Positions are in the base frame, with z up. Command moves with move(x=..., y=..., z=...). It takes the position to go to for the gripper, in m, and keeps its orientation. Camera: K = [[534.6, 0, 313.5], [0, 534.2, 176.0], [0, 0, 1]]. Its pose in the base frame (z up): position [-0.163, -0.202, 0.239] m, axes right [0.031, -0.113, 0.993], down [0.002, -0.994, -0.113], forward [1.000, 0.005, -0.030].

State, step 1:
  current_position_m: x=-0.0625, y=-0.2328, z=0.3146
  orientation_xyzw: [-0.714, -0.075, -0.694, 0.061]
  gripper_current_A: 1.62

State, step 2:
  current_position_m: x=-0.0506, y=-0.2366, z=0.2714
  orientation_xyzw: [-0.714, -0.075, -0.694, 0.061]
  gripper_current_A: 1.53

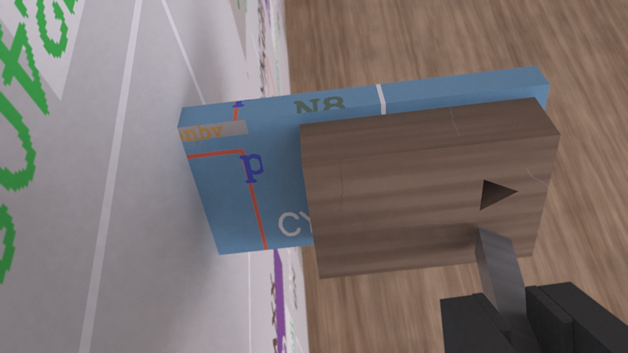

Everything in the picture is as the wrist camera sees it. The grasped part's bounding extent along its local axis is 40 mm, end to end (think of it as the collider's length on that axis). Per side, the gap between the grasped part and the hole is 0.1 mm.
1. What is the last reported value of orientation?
[-0.714, -0.075, -0.694, 0.061]
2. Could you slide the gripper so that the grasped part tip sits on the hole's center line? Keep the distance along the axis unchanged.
move(x=-0.0590, y=-0.2267, z=0.2720)
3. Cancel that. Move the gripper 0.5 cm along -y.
move(x=-0.0506, y=-0.2416, z=0.2714)
